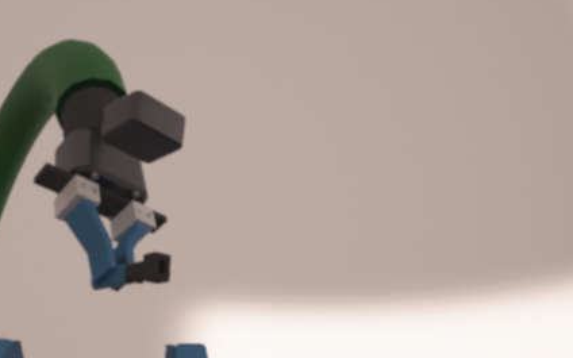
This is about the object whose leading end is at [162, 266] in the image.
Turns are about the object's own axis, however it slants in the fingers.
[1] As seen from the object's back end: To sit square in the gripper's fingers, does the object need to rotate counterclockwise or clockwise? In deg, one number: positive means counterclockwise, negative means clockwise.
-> 7
